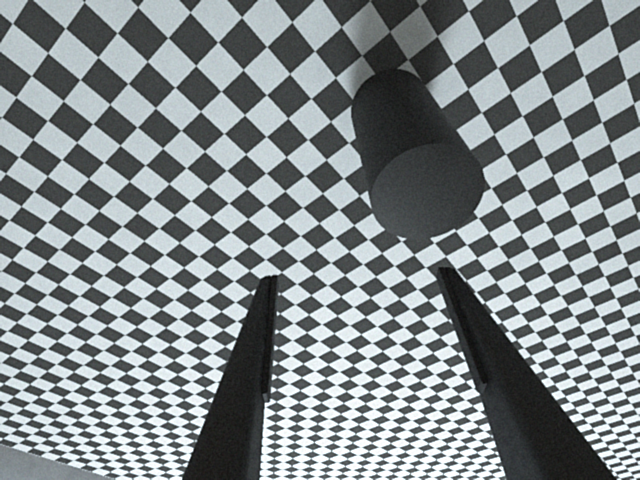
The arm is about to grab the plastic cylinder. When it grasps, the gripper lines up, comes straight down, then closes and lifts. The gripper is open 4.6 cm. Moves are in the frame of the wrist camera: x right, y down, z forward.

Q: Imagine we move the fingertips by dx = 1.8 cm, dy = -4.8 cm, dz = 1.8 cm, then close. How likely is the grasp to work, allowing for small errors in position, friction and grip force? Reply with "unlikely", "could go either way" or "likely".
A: could go either way
